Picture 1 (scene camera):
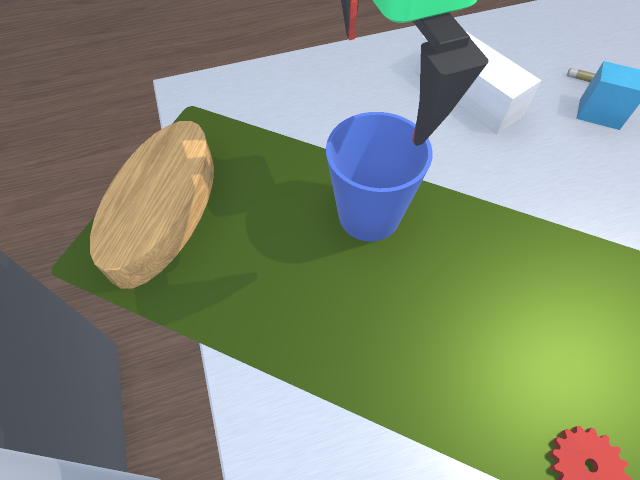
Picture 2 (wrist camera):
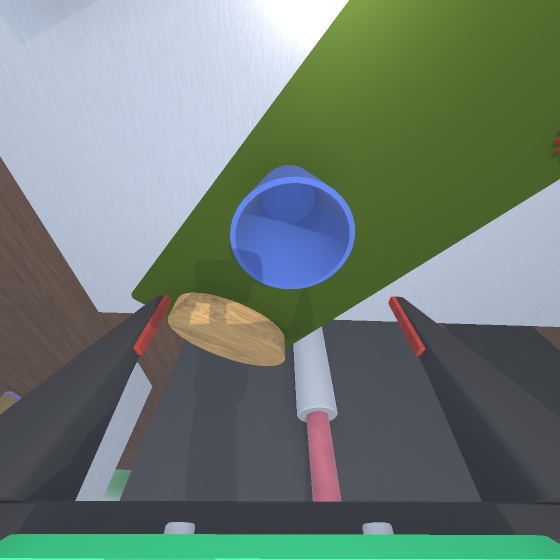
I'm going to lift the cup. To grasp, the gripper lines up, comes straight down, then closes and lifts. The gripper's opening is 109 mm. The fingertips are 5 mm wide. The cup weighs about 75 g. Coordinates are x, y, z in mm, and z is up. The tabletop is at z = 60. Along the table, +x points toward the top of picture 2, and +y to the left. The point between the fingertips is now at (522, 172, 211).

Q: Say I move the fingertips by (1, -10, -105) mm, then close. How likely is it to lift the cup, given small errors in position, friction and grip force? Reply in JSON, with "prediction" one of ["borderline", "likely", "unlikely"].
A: {"prediction": "likely"}

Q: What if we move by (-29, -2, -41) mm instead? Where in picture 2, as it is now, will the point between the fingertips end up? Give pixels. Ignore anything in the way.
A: (282, 289)

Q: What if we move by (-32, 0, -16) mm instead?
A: (279, 318)

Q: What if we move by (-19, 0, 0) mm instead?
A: (279, 325)

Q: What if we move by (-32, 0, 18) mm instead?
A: (279, 368)

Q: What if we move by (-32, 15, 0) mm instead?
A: (253, 339)

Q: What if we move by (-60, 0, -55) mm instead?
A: (279, 307)

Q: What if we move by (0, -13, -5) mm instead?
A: (305, 292)

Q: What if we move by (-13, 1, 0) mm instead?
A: (277, 317)
